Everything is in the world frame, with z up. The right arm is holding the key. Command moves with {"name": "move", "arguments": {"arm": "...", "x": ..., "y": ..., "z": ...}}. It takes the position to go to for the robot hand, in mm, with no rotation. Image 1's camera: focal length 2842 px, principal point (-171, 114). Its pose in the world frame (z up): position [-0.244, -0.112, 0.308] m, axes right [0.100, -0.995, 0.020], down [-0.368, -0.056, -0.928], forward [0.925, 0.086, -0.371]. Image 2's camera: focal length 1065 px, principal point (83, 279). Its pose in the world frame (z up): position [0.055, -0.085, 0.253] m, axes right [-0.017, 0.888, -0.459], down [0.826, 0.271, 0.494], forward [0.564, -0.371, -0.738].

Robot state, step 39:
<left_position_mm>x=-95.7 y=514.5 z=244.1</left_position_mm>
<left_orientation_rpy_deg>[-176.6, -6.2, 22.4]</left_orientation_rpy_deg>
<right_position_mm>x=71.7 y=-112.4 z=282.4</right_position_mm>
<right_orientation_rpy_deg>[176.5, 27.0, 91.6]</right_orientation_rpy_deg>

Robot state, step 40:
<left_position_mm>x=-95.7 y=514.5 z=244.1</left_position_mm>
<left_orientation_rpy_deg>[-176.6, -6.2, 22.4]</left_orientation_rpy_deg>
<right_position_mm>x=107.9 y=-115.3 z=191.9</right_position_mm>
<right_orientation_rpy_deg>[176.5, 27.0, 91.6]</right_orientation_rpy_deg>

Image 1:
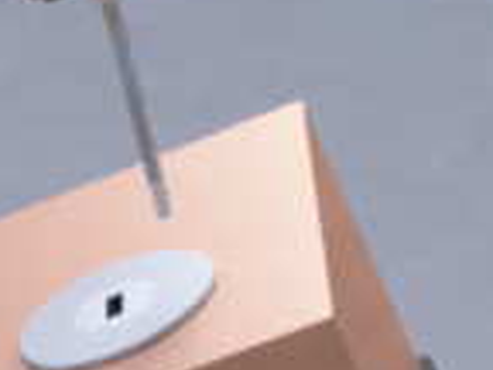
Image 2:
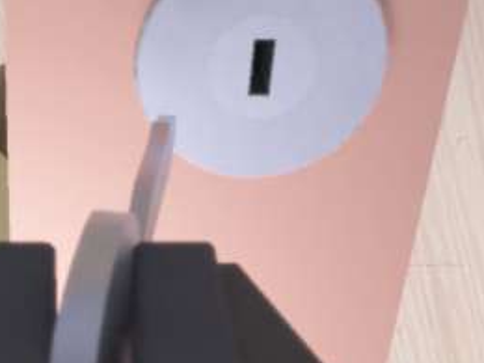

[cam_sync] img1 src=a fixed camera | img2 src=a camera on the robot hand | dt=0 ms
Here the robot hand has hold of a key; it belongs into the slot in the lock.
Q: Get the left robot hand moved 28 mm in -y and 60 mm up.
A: {"name": "move", "arguments": {"arm": "left", "x": -95.7, "y": 486.5, "z": 304.1}}

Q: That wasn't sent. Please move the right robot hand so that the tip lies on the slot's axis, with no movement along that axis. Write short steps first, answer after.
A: Now at x=107.9 y=-115.3 z=191.9
Move by x=-3.0 y=9.8 z=-5.0
x: 107.9 - 3.0 = 104.9
y: -115.3 + 9.8 = -105.5
z: 191.9 - 5.0 = 186.9
=> {"name": "move", "arguments": {"arm": "right", "x": 104.9, "y": -105.5, "z": 186.9}}

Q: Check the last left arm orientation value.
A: [-176.6, -6.2, 22.4]
